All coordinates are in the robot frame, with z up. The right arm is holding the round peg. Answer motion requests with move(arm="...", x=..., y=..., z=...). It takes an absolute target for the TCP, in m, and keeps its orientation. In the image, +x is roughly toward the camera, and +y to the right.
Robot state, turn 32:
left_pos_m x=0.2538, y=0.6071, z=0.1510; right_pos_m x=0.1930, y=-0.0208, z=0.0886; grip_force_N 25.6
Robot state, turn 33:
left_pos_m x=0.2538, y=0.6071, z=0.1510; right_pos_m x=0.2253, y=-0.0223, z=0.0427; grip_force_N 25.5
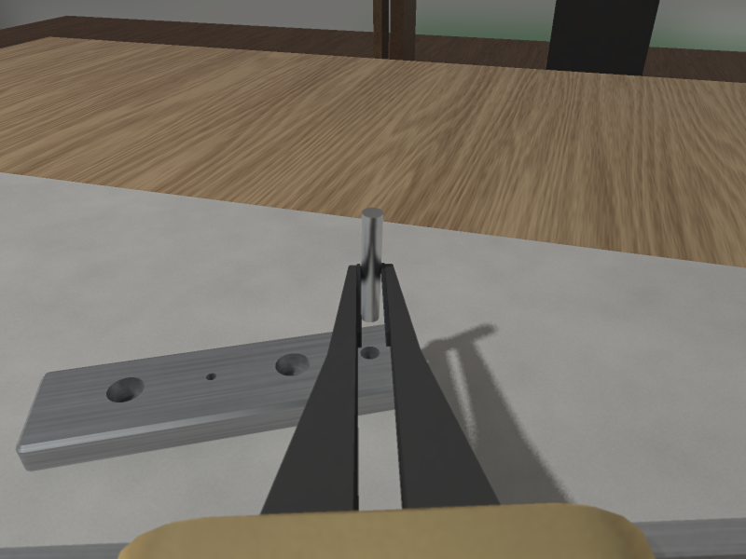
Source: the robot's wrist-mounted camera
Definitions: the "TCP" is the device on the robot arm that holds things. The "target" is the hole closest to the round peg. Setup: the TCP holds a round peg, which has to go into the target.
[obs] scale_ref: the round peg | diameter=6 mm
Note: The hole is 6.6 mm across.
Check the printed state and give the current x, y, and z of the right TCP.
x=0.2253, y=-0.0223, z=0.0427
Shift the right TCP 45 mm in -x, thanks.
move(arm="right", x=0.1803, y=-0.0223, z=0.0427)
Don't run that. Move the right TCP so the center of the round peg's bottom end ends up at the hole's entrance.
move(arm="right", x=0.2227, y=-0.0226, z=0.0256)
